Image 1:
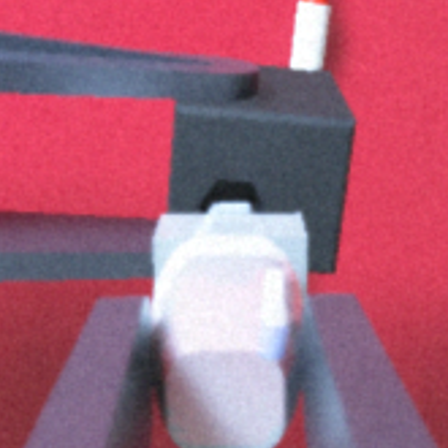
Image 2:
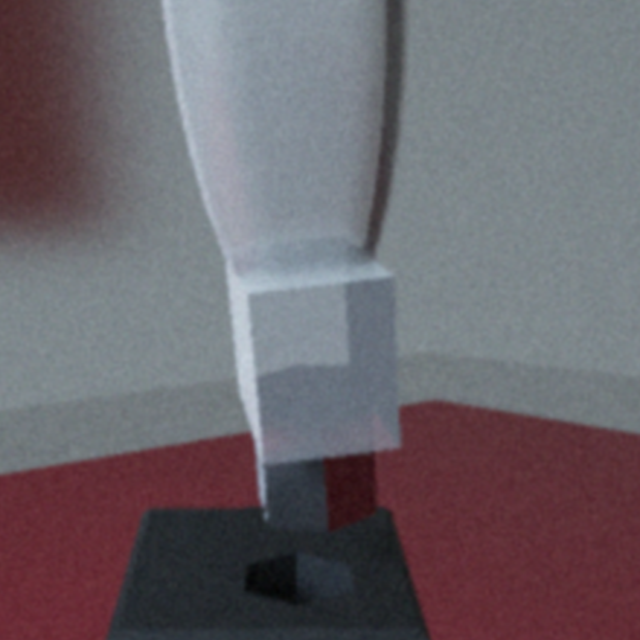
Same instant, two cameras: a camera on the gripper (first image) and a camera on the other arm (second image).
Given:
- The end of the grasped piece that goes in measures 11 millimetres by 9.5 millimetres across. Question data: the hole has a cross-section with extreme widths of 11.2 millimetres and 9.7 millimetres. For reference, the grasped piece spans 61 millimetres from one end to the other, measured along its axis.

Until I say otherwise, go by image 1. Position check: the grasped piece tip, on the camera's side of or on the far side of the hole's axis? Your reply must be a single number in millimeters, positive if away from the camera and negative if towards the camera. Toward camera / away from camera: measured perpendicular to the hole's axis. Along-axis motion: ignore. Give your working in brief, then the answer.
Image 1: tip at (231, 232), hole at (231, 208)
Image 2: tip at (318, 509), hole at (298, 577)
Let g be the gap along the axis, d the offset away from image 1's camera, and s the offset to the right in image 1
s ≈ -0.1 mm
In image 1 it looks 3.8 mm out along the axis: 0.33 g + 0.95 d = 3.8
In image 2 it looks 6.0 mm out along the axis: 0.9 g + 0.06 d + 0.43 s = 6.0
Solving: g = 6.6 mm, d = 1.7 mm
Answer: 1.7

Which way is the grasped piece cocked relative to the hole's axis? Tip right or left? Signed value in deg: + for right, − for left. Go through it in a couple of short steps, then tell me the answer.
Tip at (231, 232)
50 mm back along its center line: (227, 358)
If it were straight, that would be at (234, 394)
The difference has a component of 6.6 px left
At about 9.28 px/mm, that's 6.6 / 9.28 = 0.7 mm
Its tail end leans asin(0.7 / 50) = 1° that way, so its tip points right
Answer: 1

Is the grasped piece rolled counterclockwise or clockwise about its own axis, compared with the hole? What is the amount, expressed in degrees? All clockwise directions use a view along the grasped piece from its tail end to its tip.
counterclockwise, 6°

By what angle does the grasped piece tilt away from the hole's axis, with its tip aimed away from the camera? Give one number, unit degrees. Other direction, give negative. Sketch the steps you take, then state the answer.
Tip at (231, 232)
50 mm back along its center line: (227, 358)
If it were straight, that would be at (234, 394)
The difference has a component of 34.7 px towards the camera
At about 8.24 px/mm, that's 34.7 / 8.24 = 4.2 mm
Its tail end leans asin(4.2 / 50) = 5° that way, so its tip points away from the camera
Answer: 5
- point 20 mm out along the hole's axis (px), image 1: (232, 253)
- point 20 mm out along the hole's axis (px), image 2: (299, 360)
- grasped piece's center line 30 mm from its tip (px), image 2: (291, 146)
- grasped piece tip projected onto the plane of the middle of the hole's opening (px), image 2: (317, 577)
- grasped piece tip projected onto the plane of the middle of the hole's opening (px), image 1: (231, 218)

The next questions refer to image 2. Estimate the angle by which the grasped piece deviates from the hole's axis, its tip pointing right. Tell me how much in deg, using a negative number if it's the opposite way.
5

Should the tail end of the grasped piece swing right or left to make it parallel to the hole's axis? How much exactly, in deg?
right, 5°

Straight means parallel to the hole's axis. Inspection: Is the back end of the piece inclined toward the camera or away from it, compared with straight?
The back end is inclined 2° toward the camera.

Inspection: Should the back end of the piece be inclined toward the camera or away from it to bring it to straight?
The back end should be inclined 2° away from the camera.
